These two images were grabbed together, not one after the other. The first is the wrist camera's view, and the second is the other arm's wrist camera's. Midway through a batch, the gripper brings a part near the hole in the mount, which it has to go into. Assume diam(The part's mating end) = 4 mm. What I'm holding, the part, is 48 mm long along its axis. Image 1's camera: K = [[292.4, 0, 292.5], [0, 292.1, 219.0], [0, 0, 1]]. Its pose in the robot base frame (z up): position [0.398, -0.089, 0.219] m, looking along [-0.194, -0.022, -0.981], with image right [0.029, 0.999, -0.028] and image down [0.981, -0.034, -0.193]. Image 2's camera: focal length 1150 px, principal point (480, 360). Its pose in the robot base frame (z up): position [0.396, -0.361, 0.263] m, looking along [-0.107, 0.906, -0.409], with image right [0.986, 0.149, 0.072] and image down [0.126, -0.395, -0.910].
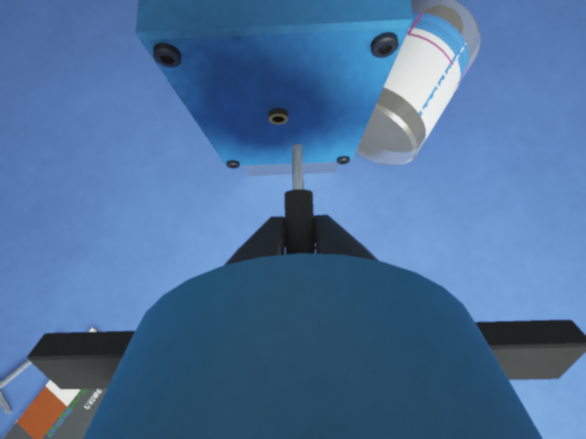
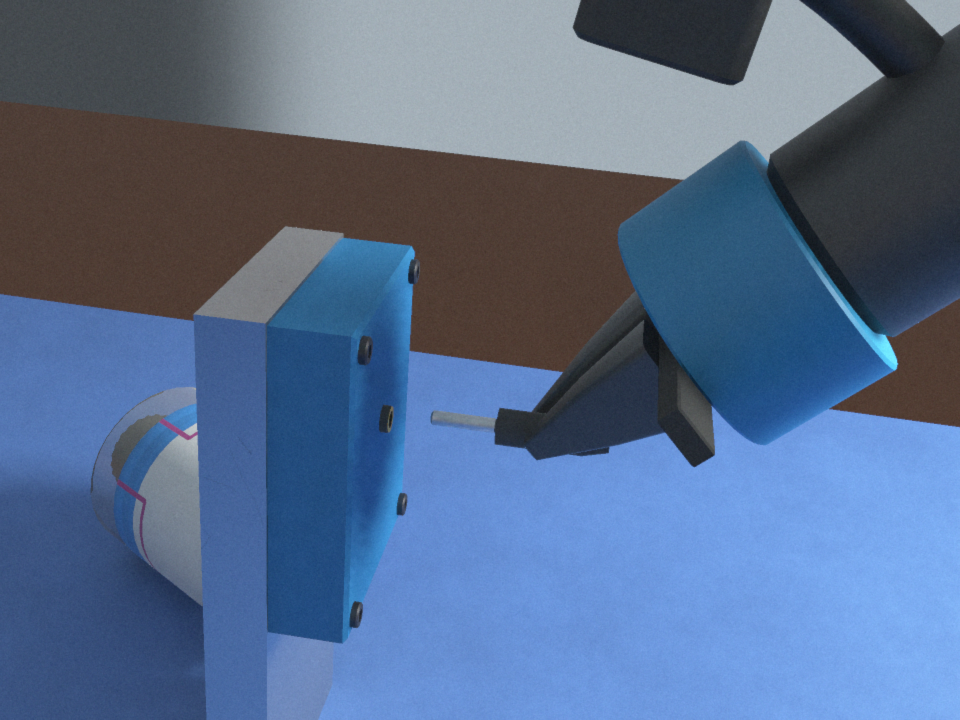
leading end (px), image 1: (296, 145)
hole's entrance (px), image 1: (278, 119)
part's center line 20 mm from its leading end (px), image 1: (298, 198)
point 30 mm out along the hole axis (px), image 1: (280, 199)
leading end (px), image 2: (431, 417)
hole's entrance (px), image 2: (390, 419)
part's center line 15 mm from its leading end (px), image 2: (486, 424)
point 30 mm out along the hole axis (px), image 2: (502, 434)
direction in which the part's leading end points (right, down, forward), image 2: [-0.99, -0.13, 0.11]
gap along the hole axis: 9.8 mm
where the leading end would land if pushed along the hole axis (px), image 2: (395, 412)
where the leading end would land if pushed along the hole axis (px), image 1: (296, 120)
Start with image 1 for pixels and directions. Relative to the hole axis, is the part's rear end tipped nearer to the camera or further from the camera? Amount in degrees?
0°
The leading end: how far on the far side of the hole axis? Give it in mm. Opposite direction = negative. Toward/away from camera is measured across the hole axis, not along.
0.8
